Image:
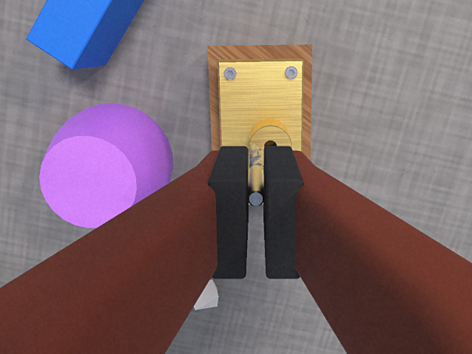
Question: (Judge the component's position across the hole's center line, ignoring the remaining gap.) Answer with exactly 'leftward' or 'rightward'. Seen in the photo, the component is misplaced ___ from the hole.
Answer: leftward

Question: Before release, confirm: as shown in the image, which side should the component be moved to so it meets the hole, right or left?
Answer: Right

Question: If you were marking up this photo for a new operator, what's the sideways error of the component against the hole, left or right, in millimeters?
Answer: Left, 6.1 mm
